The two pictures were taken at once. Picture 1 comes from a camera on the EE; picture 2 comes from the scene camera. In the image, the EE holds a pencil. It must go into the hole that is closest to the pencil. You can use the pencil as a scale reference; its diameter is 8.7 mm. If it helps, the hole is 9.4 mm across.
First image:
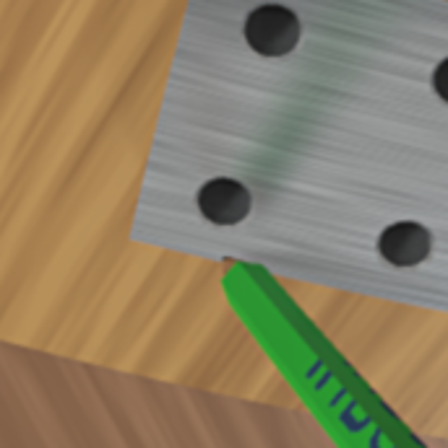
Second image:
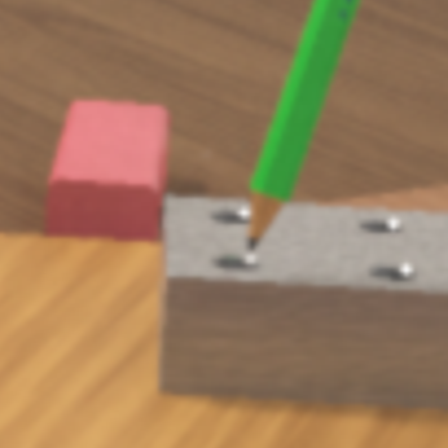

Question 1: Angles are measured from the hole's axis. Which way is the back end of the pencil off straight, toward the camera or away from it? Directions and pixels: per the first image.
Toward the camera, by 11°.
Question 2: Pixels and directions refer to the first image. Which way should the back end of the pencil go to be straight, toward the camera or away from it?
Away from the camera, by 11°.
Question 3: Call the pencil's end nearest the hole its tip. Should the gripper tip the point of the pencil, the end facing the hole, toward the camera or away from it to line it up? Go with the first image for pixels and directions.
Toward the camera
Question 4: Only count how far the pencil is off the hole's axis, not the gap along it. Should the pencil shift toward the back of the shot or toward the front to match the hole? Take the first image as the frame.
Toward the front
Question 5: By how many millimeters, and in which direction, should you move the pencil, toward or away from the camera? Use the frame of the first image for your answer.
8.0 mm toward the camera
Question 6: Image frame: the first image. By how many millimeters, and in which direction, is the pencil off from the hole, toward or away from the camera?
8.0 mm away from the camera
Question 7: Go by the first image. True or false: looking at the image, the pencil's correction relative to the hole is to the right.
False
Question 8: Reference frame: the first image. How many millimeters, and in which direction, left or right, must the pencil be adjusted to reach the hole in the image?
1.0 mm, left
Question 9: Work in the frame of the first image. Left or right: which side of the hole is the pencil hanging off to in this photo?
right
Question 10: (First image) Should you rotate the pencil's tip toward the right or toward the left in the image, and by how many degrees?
Toward the right, 17°
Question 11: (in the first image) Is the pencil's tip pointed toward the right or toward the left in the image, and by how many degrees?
Toward the left, 17°
